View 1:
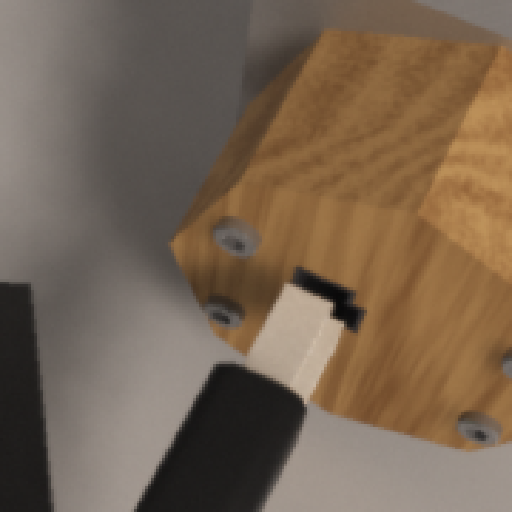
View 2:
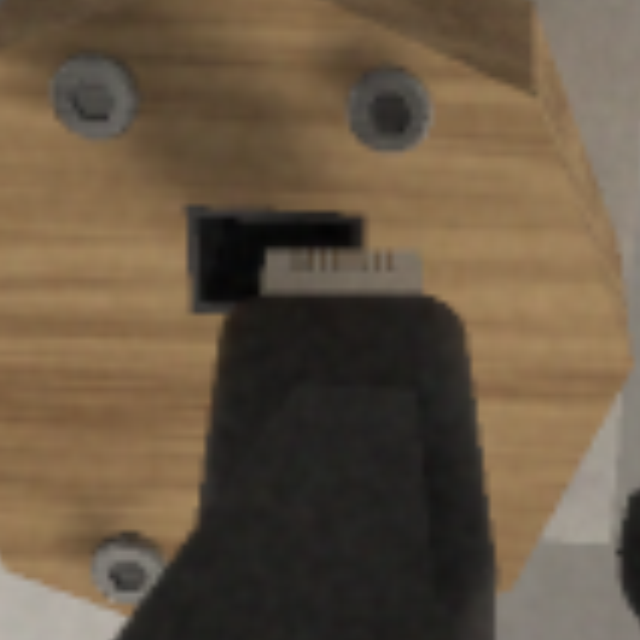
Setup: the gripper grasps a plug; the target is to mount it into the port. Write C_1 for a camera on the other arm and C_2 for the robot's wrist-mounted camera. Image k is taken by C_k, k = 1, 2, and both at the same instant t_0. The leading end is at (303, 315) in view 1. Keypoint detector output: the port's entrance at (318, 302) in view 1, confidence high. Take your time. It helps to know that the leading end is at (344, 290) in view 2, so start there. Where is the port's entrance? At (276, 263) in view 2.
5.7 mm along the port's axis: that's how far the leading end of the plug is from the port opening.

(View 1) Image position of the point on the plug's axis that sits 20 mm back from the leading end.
(240, 435)
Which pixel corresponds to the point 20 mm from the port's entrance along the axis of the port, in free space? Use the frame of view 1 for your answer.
(257, 421)
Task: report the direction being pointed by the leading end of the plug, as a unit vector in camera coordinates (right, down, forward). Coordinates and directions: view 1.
[0.46, -0.82, 0.34]
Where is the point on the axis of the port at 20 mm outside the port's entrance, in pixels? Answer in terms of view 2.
(247, 375)
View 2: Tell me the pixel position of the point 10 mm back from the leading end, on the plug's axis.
(344, 346)
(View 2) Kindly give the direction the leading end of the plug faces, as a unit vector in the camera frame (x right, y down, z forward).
[-0.09, -0.54, 0.83]
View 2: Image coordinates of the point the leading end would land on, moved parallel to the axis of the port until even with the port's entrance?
(349, 261)
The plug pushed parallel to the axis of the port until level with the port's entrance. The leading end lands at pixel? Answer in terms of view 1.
(321, 281)
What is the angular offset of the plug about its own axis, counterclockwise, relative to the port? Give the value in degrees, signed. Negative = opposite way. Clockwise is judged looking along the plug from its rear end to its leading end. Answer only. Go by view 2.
+1
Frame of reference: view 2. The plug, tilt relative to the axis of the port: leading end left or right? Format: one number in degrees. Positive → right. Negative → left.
-4
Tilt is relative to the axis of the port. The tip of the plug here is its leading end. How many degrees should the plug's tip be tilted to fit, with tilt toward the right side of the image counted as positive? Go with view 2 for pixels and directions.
4°
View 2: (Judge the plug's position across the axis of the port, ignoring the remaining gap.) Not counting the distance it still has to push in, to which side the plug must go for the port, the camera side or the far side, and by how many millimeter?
To the far side, 2 mm.
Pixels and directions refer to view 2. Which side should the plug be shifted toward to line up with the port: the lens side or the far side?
the far side
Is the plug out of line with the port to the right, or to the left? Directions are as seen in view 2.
right
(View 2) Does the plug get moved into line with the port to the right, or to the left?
left
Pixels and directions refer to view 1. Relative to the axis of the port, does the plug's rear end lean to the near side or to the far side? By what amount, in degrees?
4° to the near side
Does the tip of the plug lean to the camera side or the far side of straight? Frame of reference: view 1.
It leans to the far side, by 4°.
